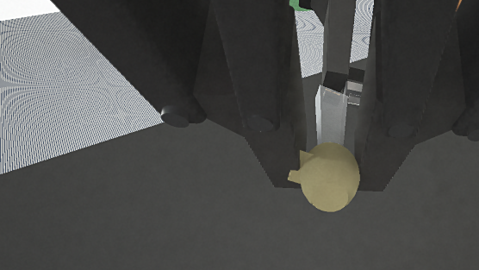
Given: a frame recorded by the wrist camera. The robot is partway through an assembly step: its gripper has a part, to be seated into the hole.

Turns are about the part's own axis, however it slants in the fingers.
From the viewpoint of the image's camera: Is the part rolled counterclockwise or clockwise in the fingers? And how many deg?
19° clockwise

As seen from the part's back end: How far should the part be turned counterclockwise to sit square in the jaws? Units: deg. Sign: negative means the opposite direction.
19
